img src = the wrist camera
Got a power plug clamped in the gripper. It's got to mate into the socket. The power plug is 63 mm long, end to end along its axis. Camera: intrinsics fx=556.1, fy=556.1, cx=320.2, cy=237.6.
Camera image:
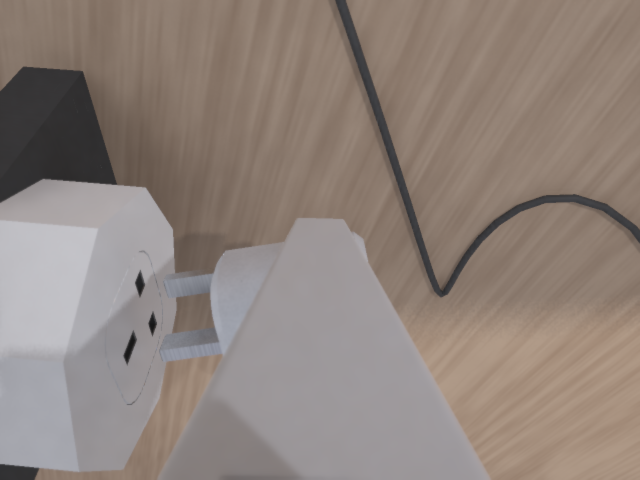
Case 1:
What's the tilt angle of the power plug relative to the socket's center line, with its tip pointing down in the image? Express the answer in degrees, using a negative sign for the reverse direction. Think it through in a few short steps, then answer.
Tip at (168, 333)
20 mm back along its center line: (233, 324)
If it were straight, that would be at (233, 339)
The difference has a component of 15.1 px up in the image
At about 3.36 px/mm, that's 15.1 / 3.36 = 4.5 mm
Its rear end leans asin(4.5 / 20) = 13° that way, so its tip points down in the image
=> 13

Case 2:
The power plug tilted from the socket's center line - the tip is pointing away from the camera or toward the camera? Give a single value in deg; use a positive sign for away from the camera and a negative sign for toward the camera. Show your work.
If it were straight, the power plug would be seen about 74° from end-on
It's seen about 71° from end-on
Its rear end leans 74 - 71 = 3° toward the camera, so its tip points away from the camera
=> 3

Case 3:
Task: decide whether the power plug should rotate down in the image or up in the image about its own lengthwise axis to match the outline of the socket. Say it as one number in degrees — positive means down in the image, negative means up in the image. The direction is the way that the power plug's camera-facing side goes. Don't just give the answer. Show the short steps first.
Across its tip, its midline runs from (155, 293) to (180, 370)
Matched to the socket, that would run from (152, 305) to (183, 358)
So it's rolled about 20° up in the image
=> 20

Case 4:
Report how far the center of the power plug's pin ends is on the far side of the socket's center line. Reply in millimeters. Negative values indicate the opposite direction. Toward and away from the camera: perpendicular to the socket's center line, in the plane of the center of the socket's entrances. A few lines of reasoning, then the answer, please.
Tip at (168, 333), socket at (137, 327)
Gap along the axis ≈ 13.6 mm
Pushed straight in, it lands at (124, 329)
Its miss has a component of 12.5 px toward the camera
Scale that way ≈ 1.13 px/mm
Offset = 12.5 / 1.13 = 11.1 mm
=> -11.1
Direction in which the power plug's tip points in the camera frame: [-0.99, 0.15, 0.05]
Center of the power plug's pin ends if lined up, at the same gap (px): (179, 331)
